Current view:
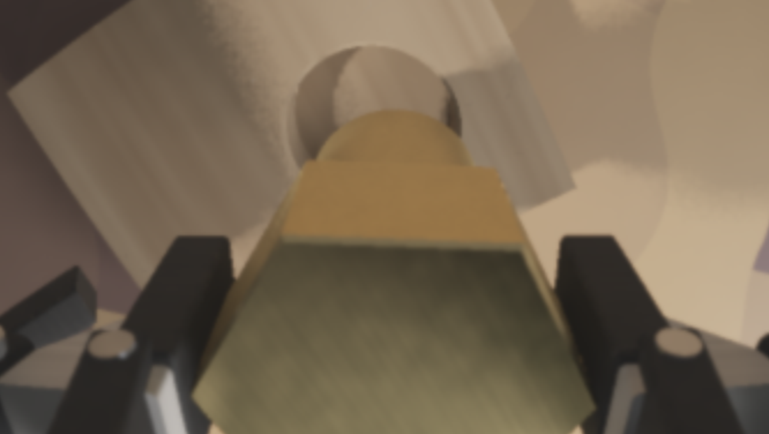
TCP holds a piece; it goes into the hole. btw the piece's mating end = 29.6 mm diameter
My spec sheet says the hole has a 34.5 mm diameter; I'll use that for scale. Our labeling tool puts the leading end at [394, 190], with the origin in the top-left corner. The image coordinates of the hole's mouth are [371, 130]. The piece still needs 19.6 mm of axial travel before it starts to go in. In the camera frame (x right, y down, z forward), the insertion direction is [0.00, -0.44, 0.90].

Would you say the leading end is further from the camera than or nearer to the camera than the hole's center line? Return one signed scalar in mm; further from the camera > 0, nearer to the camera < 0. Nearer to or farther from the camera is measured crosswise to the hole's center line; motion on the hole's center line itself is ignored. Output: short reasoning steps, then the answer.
Leading end at [394, 190], hole at [371, 130]
Gap along the axis ≈ 19.6 mm
Pushed straight in, it lands at [394, 154]
Its miss has a component of 22.3 px further from the camera
Scale that way ≈ 4.71 px/mm
Offset = 22.3 / 4.71 = 4.7 mm
So: 4.7

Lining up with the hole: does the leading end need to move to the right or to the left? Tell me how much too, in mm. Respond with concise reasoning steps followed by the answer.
Leading end at [394, 190], hole at [371, 130]
Gap along the axis ≈ 19.6 mm
Pushed straight in, it lands at [394, 154]
Its miss has a component of 24.6 px to the right
Scale that way ≈ 4.96 px/mm
Offset = 24.6 / 4.96 = 5.0 mm
So: 5.0 mm left

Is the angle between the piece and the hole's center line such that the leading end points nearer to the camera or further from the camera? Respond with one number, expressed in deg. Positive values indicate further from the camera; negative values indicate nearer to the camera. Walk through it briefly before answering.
Leading end at [394, 190]
50 mm back along its center line: [394, 358]
If it were straight, that would be at [394, 358]
The difference has a component of 0.0 px further from the camera
At about 7.25 px/mm, that's 0.0 / 7.25 = 0.0 mm
Its tail end leans asin(0.0 / 50) = 0° that way
So: 0
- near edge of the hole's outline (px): [374, 46]
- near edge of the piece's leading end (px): [399, 109]
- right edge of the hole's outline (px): [456, 135]
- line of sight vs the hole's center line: 17°
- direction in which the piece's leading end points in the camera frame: [0.00, -0.44, 0.90]
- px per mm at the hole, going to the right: 5.0
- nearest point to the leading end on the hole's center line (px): [367, 163]
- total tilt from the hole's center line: 0°
